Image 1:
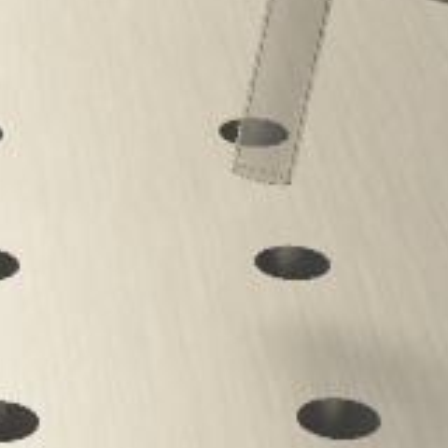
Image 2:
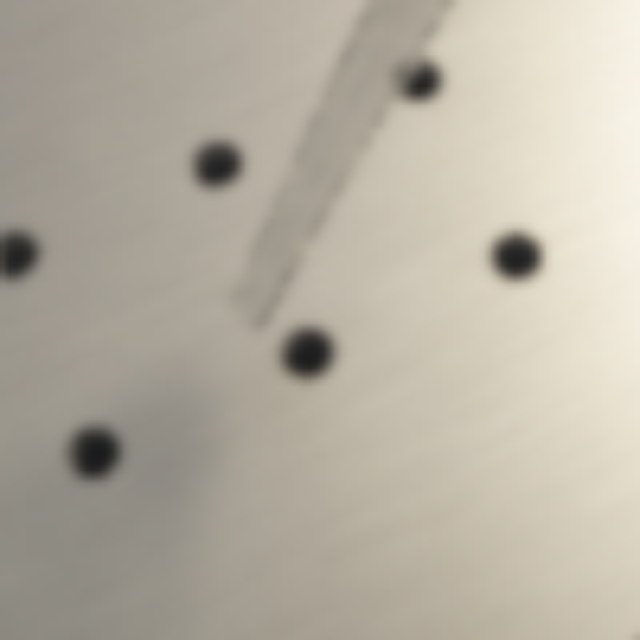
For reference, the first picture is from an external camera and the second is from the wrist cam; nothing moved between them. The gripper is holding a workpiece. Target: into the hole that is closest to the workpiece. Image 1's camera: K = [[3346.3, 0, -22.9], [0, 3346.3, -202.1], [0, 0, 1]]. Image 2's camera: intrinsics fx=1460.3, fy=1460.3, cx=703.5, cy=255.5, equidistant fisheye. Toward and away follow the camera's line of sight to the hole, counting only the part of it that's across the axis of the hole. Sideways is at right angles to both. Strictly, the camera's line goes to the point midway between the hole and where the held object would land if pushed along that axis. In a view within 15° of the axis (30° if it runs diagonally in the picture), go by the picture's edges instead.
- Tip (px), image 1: [261, 176]
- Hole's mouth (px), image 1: [292, 262]
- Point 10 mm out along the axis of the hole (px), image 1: [296, 184]
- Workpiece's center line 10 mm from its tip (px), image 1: [280, 90]
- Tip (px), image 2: [251, 304]
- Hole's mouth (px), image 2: [307, 352]
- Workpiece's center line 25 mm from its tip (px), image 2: [280, 245]
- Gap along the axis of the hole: 14 mm
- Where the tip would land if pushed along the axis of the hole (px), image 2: [261, 340]
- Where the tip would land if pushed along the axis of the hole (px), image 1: [255, 285]
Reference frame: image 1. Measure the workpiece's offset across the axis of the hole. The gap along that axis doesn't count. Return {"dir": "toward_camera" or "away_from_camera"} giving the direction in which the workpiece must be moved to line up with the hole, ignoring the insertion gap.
{"dir": "away_from_camera"}
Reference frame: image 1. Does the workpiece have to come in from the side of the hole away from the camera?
No
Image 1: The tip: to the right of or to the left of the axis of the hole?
Left
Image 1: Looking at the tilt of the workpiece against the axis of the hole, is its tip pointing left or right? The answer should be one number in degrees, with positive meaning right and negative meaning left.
-9.3
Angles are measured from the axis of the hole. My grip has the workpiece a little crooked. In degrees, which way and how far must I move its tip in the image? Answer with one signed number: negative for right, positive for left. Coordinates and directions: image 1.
-9.3°
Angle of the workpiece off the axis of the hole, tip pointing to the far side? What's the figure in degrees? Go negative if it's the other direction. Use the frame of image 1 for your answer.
-13.7
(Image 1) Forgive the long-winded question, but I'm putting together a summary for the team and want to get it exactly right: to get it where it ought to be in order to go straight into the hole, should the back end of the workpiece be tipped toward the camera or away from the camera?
Toward
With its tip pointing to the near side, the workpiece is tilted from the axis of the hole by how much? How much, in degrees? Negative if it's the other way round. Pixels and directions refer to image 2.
-9.2
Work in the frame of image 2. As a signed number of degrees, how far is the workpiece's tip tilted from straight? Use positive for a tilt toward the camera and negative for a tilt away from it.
-9.2°
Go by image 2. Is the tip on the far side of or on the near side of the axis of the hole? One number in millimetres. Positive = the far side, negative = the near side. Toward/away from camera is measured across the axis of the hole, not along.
4
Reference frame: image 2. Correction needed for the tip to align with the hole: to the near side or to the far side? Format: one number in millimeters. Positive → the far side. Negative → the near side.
-4
